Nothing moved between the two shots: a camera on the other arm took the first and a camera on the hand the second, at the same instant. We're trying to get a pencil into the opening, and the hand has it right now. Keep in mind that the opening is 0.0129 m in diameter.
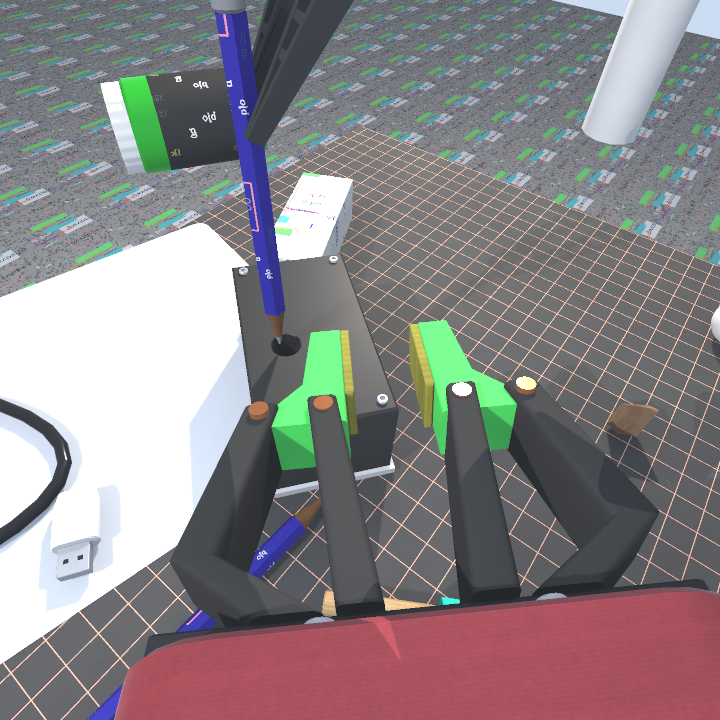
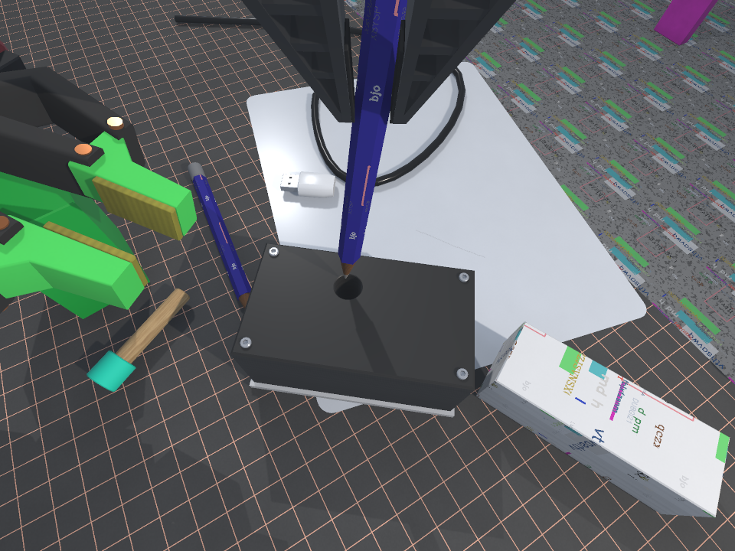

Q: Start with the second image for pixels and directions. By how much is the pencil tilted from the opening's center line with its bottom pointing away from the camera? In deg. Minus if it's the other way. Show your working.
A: If it were straight, the pencil would be seen about 29° from end-on
It's seen about 29° from end-on
Its top leans 29 - 29 = 0°
So: 0
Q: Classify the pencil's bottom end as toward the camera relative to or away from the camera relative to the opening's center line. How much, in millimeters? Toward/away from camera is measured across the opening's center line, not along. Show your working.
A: The second image: bottom at (345, 277), opening at (348, 286)
The first image: bottom at (279, 343), opening at (286, 344)
Let g be the gap along the axis, d the offset away from the second image's camera, and s the offset to the right in the second image
s ≈ -1.0 mm
In the second image it looks 4.1 mm out along the axis: 0.47 g + 0.88 d + 0.01 s = 4.1
In the first image it looks 0.9 mm out along the axis: 0.67 g - 0.2 d + 0.71 s = 0.9
Solving: g = 3.3 mm, d = 2.9 mm
So: 2.9 mm away
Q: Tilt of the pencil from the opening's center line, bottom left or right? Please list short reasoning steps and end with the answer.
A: Bottom at (345, 277)
50 mm back along its center line: (356, 207)
If it were straight, that would be at (342, 206)
The difference has a component of 13.6 px right
At about 2.93 px/mm, that's 13.6 / 2.93 = 4.6 mm
Its top leans asin(4.6 / 50) = 5° that way, so its bottom points left
So: Left
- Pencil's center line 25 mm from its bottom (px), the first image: (272, 296)
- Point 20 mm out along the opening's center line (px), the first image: (282, 311)
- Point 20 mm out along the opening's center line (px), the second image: (347, 264)
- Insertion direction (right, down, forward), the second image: [-0.03, 0.49, 0.87]
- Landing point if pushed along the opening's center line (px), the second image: (345, 281)
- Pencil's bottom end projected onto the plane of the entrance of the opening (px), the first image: (280, 348)
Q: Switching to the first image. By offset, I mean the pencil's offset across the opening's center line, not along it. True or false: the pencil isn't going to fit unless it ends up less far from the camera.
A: False
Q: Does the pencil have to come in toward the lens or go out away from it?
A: out
